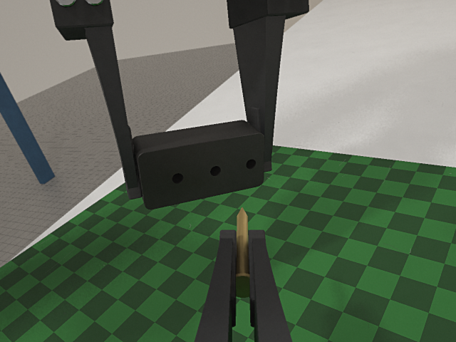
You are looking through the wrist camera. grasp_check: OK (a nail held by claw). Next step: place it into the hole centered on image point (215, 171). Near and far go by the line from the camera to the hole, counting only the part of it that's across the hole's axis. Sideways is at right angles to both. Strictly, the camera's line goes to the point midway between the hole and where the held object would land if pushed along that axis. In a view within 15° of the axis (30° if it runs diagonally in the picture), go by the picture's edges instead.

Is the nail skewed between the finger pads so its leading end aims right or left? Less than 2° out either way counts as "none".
none

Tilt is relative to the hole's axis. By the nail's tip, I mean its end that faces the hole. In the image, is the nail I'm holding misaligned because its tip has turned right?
Yes

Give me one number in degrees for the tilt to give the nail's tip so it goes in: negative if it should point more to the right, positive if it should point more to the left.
+20°

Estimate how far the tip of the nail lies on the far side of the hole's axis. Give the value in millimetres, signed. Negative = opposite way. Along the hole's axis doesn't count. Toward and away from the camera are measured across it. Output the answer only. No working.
8.2

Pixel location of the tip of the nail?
[242, 208]

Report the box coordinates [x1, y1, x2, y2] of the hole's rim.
[210, 166, 220, 176]

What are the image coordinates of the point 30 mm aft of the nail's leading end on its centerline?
[242, 263]

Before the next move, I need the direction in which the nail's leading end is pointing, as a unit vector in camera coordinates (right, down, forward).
[0.03, -0.47, 0.88]

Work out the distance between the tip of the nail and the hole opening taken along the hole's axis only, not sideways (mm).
19.3 mm

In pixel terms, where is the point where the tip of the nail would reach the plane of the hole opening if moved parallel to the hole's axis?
[224, 185]
